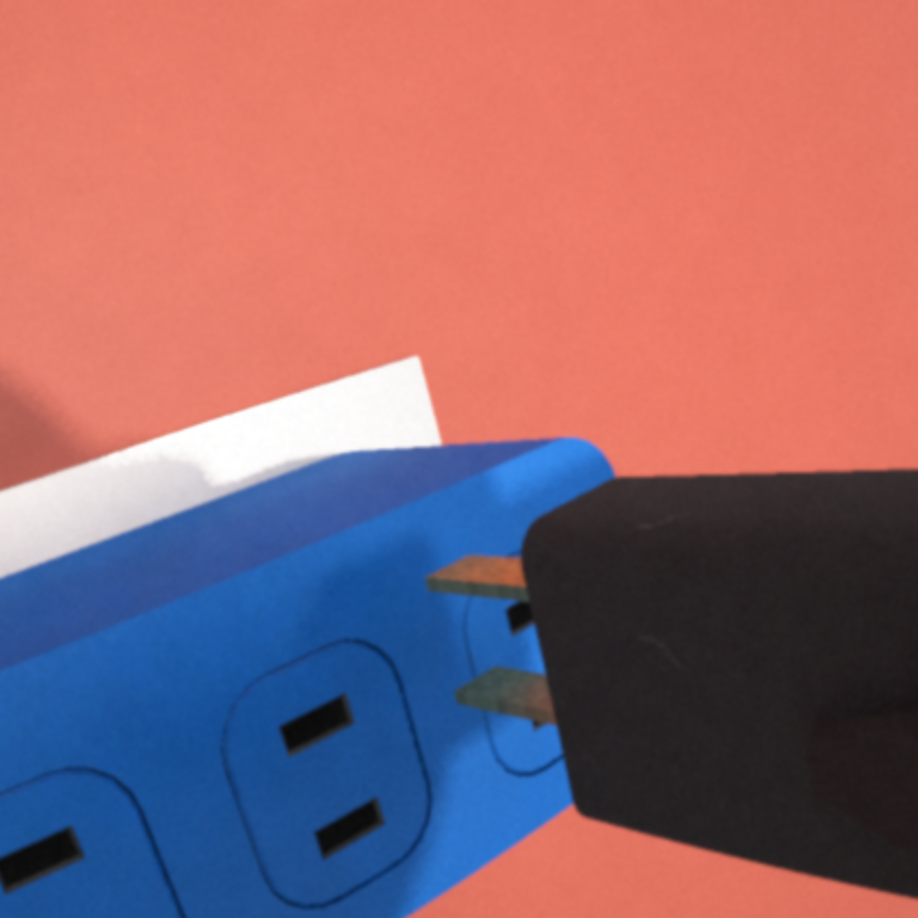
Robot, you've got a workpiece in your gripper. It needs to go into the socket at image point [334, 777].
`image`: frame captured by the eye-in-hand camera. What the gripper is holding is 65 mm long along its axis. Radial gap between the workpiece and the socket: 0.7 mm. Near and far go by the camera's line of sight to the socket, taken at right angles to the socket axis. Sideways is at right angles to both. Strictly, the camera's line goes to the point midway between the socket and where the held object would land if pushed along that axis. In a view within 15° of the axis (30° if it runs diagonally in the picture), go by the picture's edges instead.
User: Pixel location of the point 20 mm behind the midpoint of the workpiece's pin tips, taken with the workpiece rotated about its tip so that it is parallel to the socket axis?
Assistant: (603, 652)
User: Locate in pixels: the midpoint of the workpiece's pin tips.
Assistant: (460, 629)
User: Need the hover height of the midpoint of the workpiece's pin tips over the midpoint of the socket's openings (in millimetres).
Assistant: 7
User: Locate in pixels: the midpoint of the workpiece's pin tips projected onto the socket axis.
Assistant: (369, 793)
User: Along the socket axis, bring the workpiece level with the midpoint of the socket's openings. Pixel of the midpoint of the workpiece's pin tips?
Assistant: (422, 622)
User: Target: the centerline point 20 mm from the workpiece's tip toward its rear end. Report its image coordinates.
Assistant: (611, 650)
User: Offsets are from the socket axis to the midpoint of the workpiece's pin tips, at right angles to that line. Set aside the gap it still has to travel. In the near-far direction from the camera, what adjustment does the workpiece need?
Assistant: Move it nearer the camera.
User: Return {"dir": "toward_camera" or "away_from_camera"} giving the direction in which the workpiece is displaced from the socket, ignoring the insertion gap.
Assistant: {"dir": "away_from_camera"}
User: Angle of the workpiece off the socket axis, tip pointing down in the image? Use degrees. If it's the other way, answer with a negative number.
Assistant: +1
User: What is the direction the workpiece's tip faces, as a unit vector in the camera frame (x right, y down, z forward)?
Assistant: [-0.59, 0.04, 0.80]
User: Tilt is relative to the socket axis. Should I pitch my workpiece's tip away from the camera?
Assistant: Yes.
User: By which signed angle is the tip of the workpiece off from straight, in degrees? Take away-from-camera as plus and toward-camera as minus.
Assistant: -3°
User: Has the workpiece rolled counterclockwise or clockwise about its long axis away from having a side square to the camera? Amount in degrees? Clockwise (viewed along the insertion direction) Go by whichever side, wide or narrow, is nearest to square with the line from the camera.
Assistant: 30° counterclockwise
